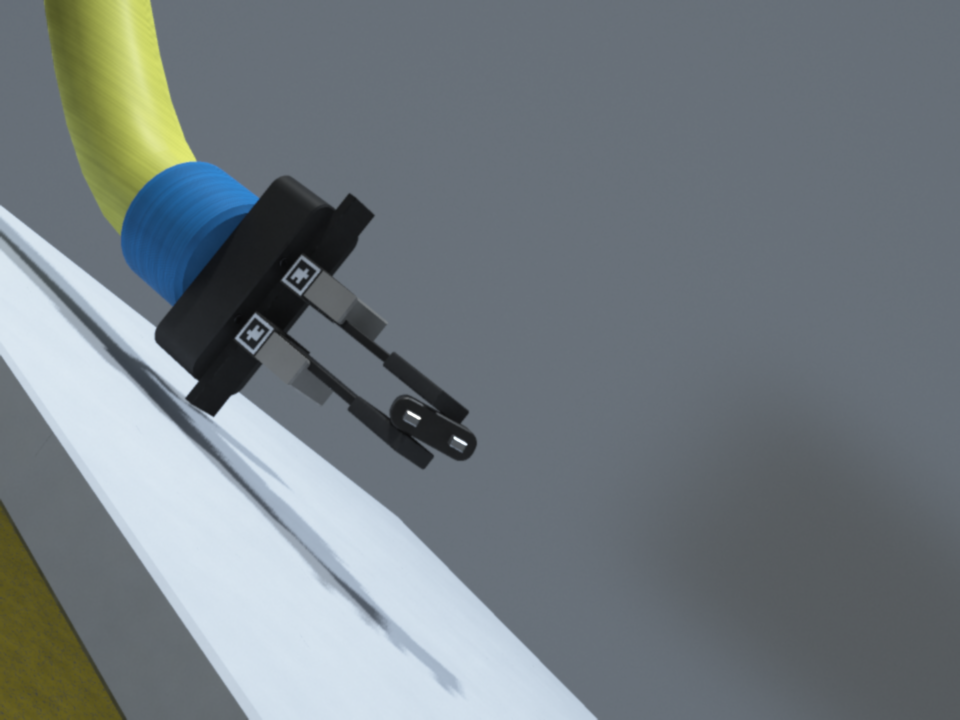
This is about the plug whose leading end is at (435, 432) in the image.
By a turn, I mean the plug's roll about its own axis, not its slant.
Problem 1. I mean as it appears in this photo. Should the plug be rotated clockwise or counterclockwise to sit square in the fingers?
clockwise

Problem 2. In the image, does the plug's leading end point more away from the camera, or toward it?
toward
